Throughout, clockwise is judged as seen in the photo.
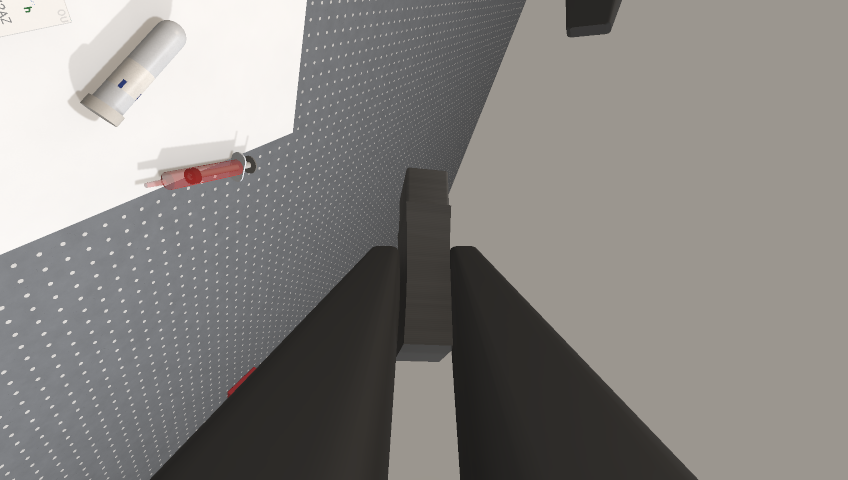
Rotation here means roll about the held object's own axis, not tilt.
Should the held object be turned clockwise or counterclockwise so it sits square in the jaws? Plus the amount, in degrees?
Counterclockwise, 9.7°
